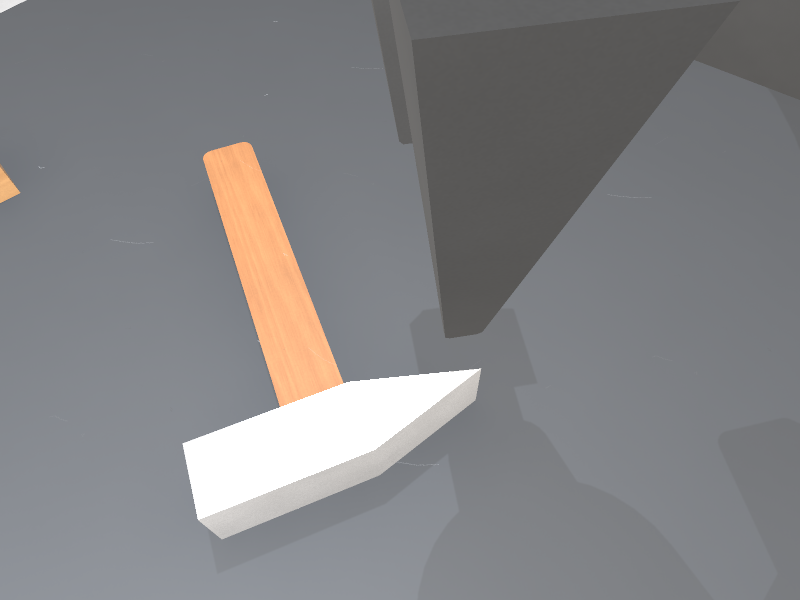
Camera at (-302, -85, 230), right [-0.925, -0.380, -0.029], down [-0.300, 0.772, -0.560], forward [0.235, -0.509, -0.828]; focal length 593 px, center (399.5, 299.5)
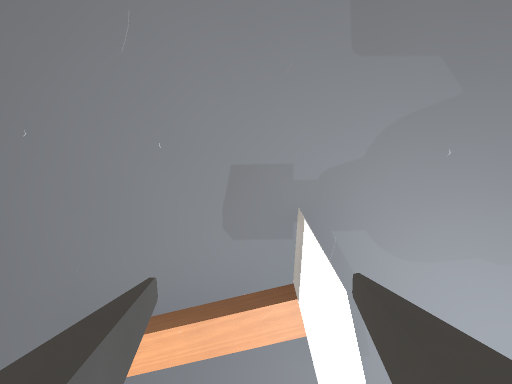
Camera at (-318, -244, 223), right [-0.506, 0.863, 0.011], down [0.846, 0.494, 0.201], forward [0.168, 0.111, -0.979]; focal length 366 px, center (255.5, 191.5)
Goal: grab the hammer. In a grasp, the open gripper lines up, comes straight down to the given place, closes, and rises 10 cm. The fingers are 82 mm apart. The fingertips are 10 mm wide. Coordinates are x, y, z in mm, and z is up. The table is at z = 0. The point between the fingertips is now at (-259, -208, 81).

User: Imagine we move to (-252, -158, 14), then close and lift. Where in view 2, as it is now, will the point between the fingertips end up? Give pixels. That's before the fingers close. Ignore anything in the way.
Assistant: (318, 283)

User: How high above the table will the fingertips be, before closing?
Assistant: 14 mm

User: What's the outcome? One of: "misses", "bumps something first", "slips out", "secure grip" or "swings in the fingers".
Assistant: secure grip

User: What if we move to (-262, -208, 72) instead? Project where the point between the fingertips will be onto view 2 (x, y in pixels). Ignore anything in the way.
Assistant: (258, 270)

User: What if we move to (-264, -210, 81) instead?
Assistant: (256, 274)

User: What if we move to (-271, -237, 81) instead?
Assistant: (208, 228)

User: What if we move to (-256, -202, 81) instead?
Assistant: (264, 297)

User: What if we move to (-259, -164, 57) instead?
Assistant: (330, 304)

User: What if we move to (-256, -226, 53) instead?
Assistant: (220, 246)
